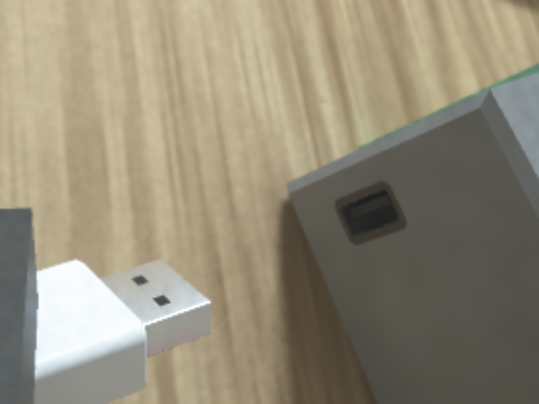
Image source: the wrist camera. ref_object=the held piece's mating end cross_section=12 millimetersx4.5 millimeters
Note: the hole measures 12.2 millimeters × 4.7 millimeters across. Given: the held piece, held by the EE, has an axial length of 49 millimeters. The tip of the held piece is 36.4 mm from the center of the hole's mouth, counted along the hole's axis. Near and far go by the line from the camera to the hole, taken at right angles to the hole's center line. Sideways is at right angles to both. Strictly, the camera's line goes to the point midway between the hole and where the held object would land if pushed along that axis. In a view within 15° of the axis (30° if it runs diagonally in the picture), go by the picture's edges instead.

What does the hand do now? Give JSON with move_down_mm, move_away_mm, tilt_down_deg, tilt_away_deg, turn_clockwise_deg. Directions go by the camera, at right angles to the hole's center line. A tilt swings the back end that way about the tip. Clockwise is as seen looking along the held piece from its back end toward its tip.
{"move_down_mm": -0.9, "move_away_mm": 1.1, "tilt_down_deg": 2, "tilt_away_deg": 0, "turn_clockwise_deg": -37}
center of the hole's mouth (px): (369, 213)
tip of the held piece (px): (185, 294)
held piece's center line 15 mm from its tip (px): (91, 327)
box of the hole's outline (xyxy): [339, 188, 400, 237]
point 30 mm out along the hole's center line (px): (216, 274)
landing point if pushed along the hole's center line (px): (376, 218)
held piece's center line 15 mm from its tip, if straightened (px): (92, 332)
